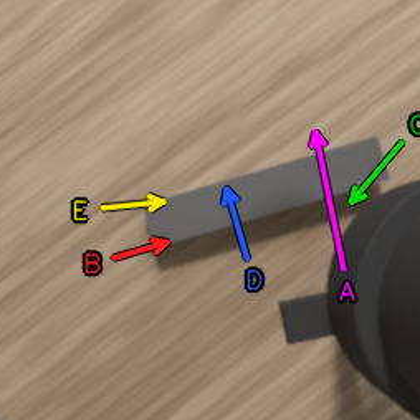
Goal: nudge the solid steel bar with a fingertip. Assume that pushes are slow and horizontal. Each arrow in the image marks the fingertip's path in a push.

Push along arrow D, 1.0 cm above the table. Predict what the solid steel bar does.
It slides, and turns clockwise by about 20° (seen from above).

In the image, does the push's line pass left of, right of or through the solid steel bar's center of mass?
Left of it

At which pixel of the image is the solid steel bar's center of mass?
[263, 192]

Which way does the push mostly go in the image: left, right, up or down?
up
